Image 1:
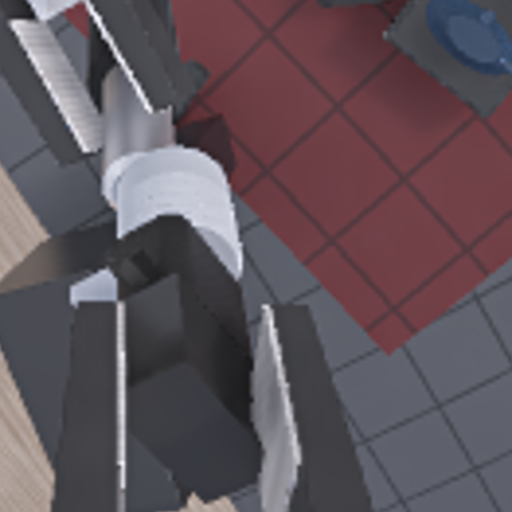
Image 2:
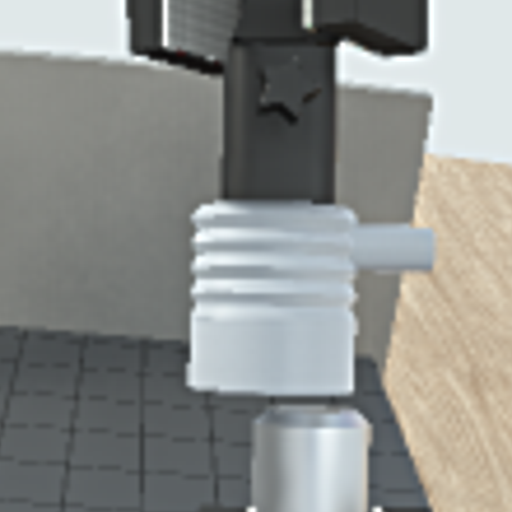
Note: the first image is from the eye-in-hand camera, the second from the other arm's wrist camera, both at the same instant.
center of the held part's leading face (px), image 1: [172, 194]
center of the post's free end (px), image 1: [141, 190]
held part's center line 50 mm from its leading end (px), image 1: [193, 408]
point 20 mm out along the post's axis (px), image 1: [145, 260]
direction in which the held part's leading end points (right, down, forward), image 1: [0.03, -0.54, 0.84]
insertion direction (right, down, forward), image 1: [0.03, -0.52, 0.85]
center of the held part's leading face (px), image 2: [271, 389]
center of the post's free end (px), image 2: [311, 409]
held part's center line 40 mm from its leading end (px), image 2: [277, 53]
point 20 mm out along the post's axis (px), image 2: [314, 236]
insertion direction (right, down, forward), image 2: [-0.02, 1.00, 0.02]
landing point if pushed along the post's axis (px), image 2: [270, 406]
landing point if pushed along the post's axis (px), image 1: [171, 187]

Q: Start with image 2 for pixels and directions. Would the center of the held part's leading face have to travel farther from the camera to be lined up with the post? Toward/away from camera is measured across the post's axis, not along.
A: no

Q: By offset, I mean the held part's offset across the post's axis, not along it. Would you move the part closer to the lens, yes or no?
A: Yes
